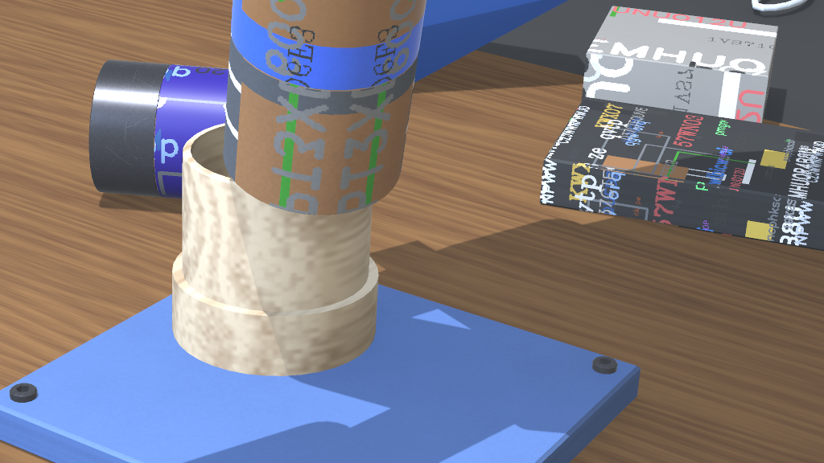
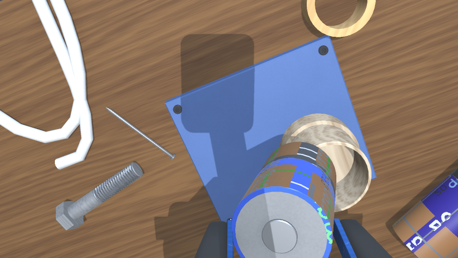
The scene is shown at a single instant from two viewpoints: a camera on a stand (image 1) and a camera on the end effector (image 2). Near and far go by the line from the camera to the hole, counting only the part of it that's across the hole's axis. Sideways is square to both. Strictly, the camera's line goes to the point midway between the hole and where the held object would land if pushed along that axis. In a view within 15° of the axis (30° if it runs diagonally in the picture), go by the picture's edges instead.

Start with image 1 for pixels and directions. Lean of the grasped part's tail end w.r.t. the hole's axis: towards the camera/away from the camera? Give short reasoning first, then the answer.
If it were straight, the grasped part would be seen about 68° from end-on
It's seen about 52° from end-on
Its tail end leans 68 - 52 = 16° towards the camera, so its tip points away from the camera
Answer: Towards

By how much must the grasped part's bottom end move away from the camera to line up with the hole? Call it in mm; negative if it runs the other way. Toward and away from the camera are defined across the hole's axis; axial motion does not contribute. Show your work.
Image 1: tip at (312, 159), hole at (279, 150)
Image 2: tip at (299, 176), hole at (332, 178)
Let g be the gap along the axis, d the offset away from image 1's camera, and s the offset to the right in image 1
s ≈ 6.4 mm
In image 1 it looks -1.4 mm out along the axis: 0.93 g + 0.37 d = -1.4
In image 2 it looks -7.3 mm out along the axis: 0.48 g + 0.78 d + 0.4 s = -7.3
Solving: g = 4.7 mm, d = -15.5 mm
Answer: 15.5

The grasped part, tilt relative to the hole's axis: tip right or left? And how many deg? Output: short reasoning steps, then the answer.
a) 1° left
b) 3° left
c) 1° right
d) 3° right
Tip at (312, 159)
30 mm back along its center line: (326, 23)
If it were straight, that would be at (317, 2)
The difference has a component of 9.1 px right
At about 5.7 px/mm, that's 9.1 / 5.7 = 1.6 mm
Its tail end leans asin(1.6 / 30) = 3° that way, so its tip points left
Answer: b
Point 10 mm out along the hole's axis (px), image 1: (280, 102)
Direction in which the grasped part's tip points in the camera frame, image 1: [-0.12, 0.76, 0.64]
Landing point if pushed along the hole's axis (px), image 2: (297, 172)
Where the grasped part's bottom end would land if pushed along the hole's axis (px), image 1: (311, 182)
